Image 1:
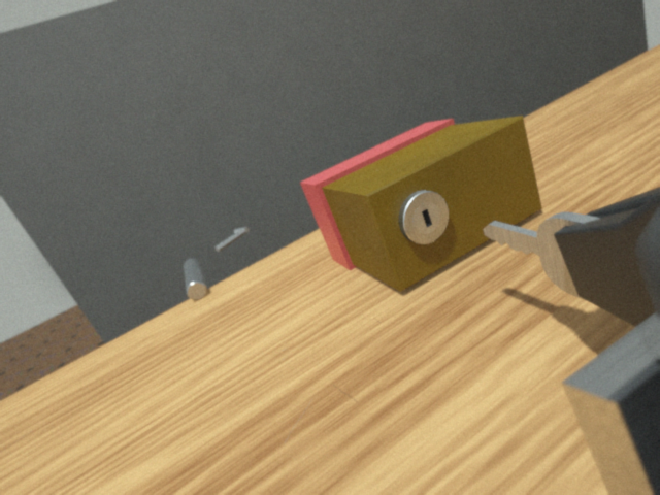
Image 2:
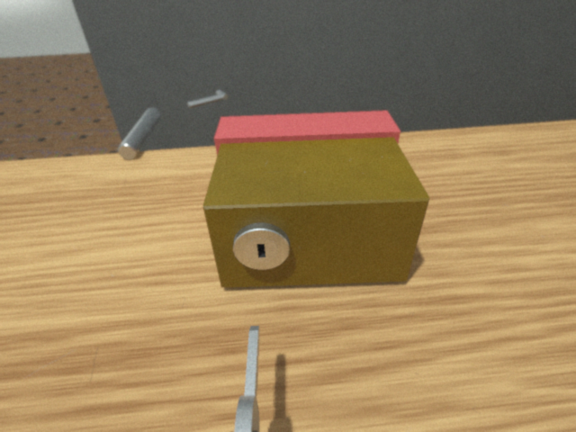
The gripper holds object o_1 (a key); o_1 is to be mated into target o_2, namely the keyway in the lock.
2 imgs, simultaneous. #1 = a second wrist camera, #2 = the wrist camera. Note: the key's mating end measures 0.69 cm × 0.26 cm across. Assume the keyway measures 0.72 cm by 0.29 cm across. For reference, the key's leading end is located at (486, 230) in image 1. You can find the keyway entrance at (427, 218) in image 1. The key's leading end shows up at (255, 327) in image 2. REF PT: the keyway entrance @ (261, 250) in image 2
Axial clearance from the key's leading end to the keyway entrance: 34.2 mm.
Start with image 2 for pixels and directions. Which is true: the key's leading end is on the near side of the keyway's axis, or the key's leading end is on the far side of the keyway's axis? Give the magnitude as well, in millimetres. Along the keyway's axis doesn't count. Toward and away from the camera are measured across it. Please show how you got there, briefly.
Image 2: tip at (255, 327), keyway at (261, 250)
Image 1: tip at (486, 230), keyway at (427, 218)
Let g be the gap along the axis, d the offset away from image 2's camera, and s the offset to the right in image 2
s ≈ -0.6 mm
In image 2 it looks 23.2 mm out along the axis: 0.7 g + 0.72 d = 23.2
In image 1 it looks -0.5 mm across the axis (down is positive): 0.87 d - 0.5 s = -0.5
Solving: g = 34.1 mm, d = -0.9 mm
Answer: 0.9 mm to the near side
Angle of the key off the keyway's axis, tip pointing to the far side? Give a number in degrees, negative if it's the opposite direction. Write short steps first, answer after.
Tip at (255, 327)
20 mm back along its center line: (250, 397)
If it were straight, that would be at (251, 395)
The difference has a component of 2.2 px to the far side
At about 1.79 px/mm, that's 2.2 / 1.79 = 1.2 mm
Its tail end leans asin(1.2 / 20) = 3° that way, so its tip points to the near side
Answer: -3
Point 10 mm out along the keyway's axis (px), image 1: (442, 221)
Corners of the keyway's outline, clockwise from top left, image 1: (421, 211), (427, 208), (432, 224), (426, 227)
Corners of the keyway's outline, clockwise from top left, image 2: (256, 243), (264, 243), (265, 257), (258, 257)
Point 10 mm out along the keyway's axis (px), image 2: (260, 270)
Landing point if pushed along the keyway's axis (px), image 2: (259, 249)
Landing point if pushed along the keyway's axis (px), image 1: (425, 216)
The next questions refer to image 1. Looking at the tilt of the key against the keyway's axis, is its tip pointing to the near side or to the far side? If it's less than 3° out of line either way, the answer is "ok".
ok
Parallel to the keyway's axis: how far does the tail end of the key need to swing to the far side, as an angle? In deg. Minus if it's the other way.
-2
